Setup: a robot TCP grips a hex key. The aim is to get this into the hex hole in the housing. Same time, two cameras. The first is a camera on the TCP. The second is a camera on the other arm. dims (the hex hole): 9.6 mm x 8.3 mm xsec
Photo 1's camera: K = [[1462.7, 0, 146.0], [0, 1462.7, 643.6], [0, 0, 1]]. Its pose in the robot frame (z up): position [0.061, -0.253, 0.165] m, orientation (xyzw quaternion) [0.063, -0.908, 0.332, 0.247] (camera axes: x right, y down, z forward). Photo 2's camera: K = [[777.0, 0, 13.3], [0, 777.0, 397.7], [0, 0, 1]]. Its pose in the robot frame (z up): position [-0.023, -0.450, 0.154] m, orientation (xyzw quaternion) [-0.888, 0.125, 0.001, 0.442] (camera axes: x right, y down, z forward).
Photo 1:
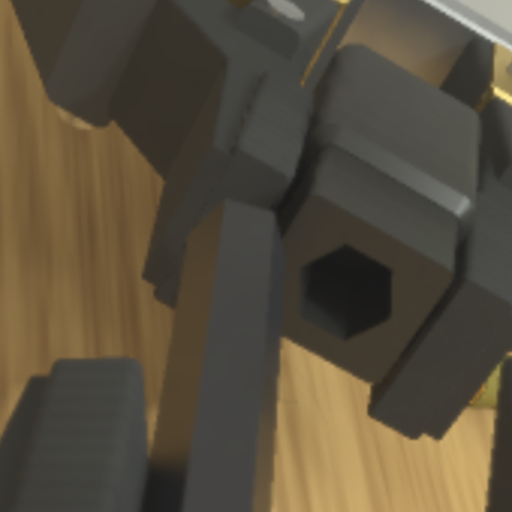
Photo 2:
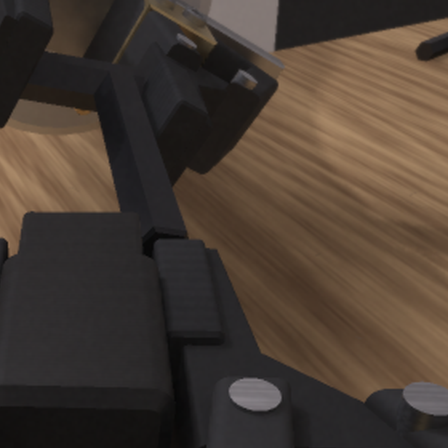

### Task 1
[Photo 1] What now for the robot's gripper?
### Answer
Swing the hex key's tail end 6° to the left, pivoting on its tip. Turn it 12° clockwise, as seen from its tail end. Shift the hex key 10.5 mm to the right and 2.6 mm away from the viewer. Then guide it straight in.
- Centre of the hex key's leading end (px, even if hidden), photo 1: (238, 242)
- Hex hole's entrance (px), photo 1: (345, 293)
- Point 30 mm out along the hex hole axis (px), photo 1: (307, 472)
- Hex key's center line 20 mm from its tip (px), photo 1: (225, 352)
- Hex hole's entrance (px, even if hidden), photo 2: (80, 259)
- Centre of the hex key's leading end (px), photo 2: (162, 255)
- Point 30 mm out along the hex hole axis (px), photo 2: (82, 163)
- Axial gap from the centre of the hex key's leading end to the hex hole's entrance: 1.3 mm
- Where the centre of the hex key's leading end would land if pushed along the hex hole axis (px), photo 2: (162, 261)
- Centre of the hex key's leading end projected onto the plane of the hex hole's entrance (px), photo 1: (240, 236)
